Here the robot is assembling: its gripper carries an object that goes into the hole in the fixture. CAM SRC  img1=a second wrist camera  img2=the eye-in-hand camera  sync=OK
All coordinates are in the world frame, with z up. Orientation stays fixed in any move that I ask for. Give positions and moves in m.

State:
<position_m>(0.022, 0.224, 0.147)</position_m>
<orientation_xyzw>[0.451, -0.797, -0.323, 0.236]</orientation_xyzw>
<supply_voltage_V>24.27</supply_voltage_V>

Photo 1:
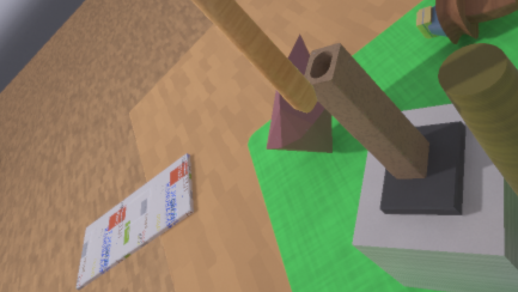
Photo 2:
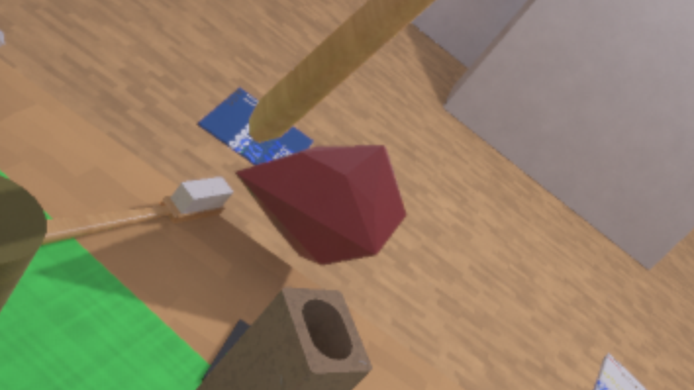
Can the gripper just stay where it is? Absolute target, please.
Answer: (0.022, 0.224, 0.147)
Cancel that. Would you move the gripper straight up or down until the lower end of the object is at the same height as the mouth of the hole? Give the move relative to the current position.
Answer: (0.000, 0.000, -0.015)
